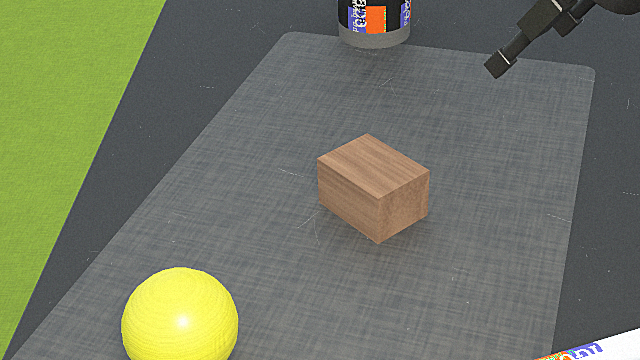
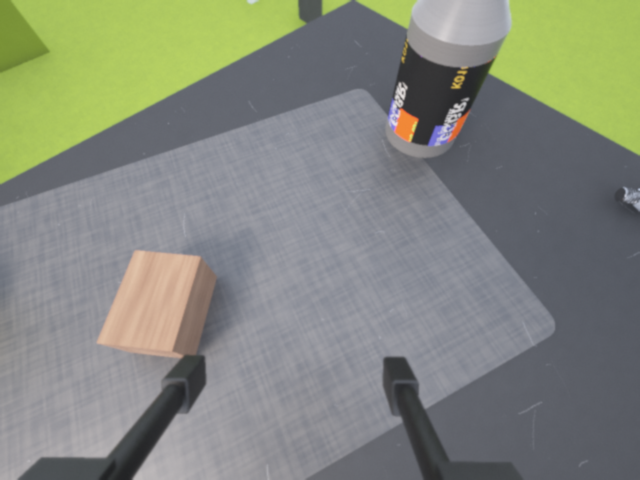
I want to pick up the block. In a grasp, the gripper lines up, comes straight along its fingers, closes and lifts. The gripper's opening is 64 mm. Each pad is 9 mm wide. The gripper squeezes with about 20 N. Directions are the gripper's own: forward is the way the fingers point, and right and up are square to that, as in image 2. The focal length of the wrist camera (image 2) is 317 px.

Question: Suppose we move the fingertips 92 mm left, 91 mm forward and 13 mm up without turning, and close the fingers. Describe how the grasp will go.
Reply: It's held firmly, and lifts cleanly.

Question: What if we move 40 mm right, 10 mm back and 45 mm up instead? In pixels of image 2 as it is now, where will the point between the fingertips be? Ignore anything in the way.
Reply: (418, 254)

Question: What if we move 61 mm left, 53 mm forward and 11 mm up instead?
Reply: (187, 296)

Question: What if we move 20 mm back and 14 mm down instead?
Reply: (288, 448)
